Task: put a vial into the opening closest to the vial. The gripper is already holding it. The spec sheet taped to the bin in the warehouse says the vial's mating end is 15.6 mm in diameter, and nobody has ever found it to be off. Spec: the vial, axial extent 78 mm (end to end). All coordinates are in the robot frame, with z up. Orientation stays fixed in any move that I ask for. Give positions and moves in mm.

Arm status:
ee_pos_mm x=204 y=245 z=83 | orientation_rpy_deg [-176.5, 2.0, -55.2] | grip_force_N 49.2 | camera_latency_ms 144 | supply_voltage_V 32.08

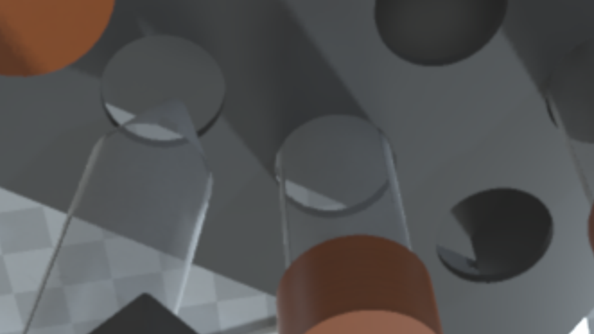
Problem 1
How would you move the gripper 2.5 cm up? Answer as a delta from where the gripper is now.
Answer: x=0 y=0 z=25
